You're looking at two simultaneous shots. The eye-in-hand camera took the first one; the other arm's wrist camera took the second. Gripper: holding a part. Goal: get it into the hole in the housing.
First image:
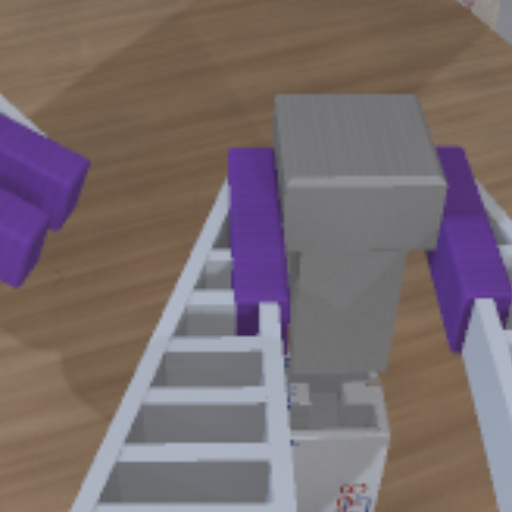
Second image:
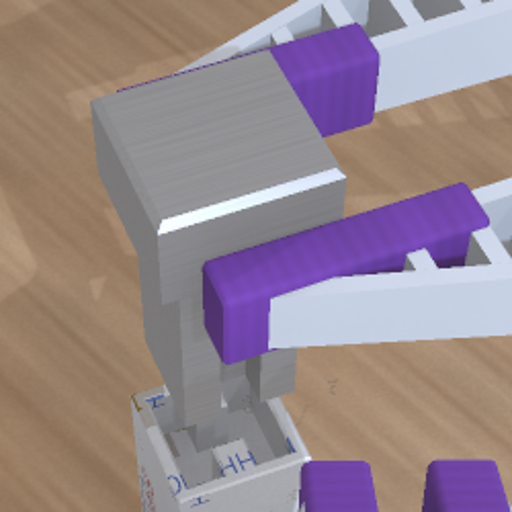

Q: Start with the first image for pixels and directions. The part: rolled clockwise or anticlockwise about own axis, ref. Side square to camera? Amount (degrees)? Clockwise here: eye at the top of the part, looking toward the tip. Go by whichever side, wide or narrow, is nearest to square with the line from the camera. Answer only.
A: anticlockwise, 11°

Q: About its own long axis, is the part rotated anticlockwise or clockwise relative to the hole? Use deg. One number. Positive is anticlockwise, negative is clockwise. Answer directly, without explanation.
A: 0

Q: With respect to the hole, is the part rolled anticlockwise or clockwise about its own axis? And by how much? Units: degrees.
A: 0°
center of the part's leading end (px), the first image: (333, 338)
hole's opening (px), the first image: (327, 392)
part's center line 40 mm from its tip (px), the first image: (354, 161)
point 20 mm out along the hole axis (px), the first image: (336, 320)
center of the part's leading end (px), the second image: (218, 365)
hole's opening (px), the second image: (219, 425)
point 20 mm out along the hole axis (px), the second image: (218, 345)
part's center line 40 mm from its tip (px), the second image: (216, 164)
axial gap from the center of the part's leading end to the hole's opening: 15.3 mm
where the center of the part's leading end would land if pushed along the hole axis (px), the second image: (219, 425)
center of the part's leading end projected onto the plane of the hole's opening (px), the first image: (327, 391)
